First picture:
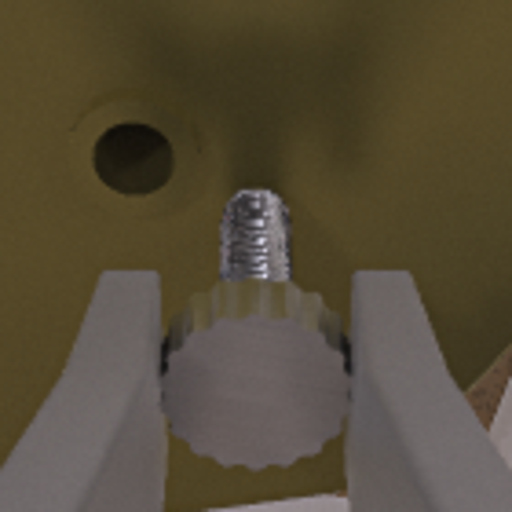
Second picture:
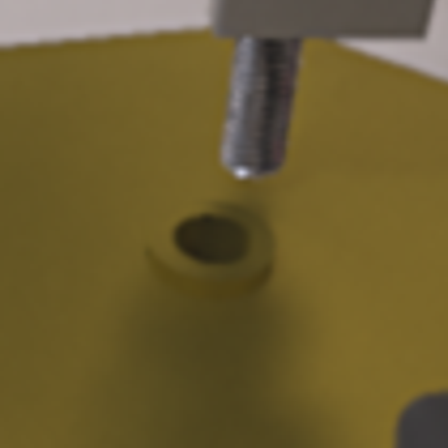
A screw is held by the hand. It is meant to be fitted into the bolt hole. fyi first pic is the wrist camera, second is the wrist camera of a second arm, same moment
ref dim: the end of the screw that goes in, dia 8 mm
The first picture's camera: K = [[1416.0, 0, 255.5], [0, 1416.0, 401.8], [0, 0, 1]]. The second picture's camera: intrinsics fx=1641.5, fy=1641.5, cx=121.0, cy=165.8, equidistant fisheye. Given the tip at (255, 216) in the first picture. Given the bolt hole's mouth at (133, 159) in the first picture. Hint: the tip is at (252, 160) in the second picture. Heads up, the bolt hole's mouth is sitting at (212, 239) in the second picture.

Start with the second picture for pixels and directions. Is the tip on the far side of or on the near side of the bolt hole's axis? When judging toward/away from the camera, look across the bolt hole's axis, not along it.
Far side
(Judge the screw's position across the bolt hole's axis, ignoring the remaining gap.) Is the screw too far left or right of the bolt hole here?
right
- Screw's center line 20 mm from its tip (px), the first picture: (255, 314)
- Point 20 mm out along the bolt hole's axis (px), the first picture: (120, 253)
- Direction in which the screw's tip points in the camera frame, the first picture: [0.00, -0.62, 0.79]
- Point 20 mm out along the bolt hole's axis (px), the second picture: (232, 94)
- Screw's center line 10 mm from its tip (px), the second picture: (262, 92)
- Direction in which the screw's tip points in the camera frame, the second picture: [-0.07, 0.81, 0.58]
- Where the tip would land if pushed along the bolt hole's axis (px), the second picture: (251, 167)
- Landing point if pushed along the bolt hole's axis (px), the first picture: (255, 212)
